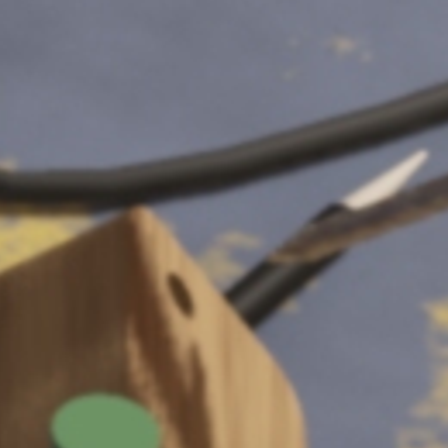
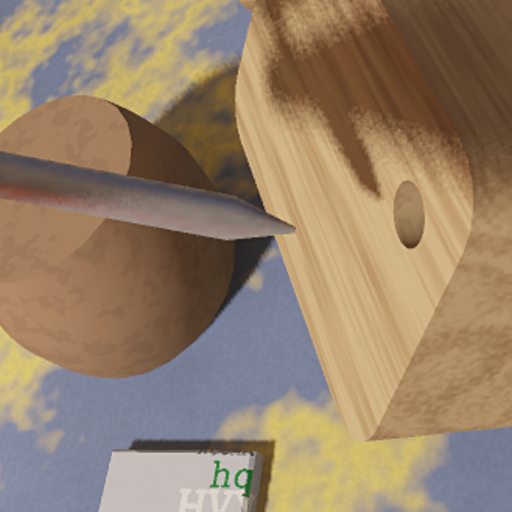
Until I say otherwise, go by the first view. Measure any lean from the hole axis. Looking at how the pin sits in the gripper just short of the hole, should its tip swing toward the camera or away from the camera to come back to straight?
Its tip should swing 13° toward the camera.
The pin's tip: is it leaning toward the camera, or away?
away
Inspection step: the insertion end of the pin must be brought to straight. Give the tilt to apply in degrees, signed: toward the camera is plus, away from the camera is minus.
13°
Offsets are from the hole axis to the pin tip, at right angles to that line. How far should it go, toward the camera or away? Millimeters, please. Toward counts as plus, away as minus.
+1 mm
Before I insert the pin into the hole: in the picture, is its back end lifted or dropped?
Dropped
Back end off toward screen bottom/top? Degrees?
Toward screen bottom, 4°
